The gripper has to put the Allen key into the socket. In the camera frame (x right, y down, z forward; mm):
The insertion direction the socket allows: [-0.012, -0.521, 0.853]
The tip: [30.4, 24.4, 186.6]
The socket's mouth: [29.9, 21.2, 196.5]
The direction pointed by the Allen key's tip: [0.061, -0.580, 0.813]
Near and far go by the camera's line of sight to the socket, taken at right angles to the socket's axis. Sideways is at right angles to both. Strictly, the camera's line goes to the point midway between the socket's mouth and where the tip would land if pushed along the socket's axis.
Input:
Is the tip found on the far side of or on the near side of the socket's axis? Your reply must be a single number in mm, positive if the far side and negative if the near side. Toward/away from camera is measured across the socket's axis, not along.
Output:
-2
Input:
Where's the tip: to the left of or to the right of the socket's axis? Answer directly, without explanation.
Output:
Right
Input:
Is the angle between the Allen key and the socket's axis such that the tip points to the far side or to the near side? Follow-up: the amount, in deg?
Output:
Near side, 3°
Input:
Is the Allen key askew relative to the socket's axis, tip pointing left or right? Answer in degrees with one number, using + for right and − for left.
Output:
5
